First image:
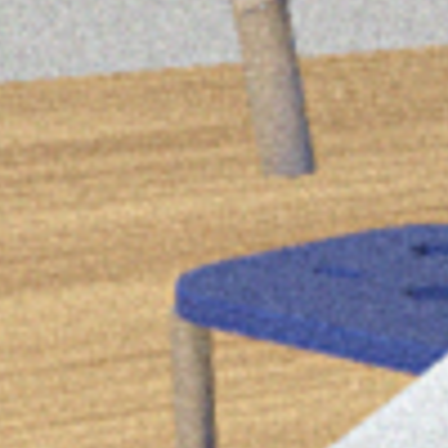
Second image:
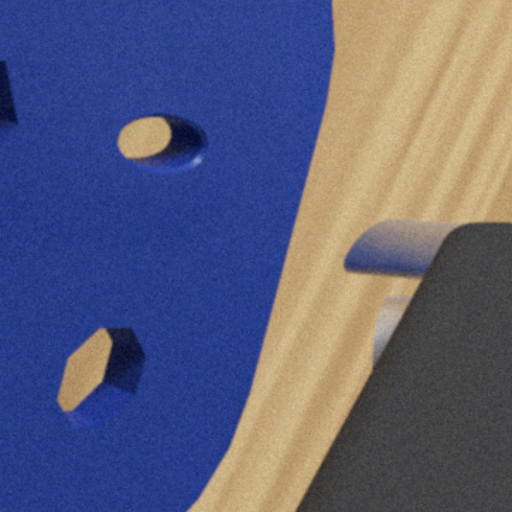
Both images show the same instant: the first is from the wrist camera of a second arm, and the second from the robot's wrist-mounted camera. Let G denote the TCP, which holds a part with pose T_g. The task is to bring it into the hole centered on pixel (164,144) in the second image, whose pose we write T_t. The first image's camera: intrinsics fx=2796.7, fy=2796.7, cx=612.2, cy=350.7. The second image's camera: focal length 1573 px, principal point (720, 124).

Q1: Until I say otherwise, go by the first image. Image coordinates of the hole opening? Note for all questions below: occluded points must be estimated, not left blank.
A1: (338, 272)
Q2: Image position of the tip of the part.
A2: (289, 173)
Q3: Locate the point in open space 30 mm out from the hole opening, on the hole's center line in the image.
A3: (330, 19)
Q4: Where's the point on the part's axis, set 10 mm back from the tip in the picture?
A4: (275, 96)
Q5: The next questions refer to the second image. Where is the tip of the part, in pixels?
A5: (370, 245)
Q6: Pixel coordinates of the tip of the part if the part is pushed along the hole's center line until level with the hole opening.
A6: (271, 211)
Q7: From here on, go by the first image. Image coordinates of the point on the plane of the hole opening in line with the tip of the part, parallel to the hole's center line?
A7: (292, 252)
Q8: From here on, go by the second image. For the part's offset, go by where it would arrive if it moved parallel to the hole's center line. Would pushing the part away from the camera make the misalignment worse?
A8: Yes
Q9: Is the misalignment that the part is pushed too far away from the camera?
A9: Yes
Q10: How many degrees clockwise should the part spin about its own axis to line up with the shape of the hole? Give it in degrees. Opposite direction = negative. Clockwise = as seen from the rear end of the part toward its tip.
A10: 31
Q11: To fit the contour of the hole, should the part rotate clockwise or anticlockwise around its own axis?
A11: clockwise
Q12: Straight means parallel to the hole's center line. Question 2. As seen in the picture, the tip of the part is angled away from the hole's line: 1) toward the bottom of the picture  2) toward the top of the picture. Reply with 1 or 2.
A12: 1
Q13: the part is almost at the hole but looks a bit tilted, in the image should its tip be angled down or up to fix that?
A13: its tip should be angled up.
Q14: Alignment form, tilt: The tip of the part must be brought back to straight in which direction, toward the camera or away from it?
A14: The tip must be brought back 3° toward the camera.
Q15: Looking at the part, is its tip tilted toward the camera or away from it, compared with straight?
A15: away
